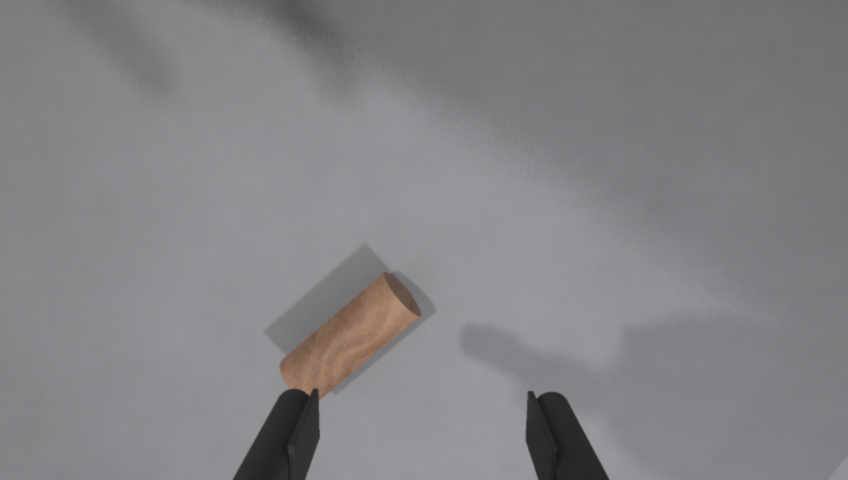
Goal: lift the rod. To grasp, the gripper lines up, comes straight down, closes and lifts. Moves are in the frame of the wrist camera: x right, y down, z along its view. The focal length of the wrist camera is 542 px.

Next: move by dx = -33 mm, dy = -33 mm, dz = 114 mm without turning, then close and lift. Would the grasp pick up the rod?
No

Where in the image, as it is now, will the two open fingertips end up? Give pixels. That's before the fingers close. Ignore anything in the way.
(298, 279) and (421, 280)
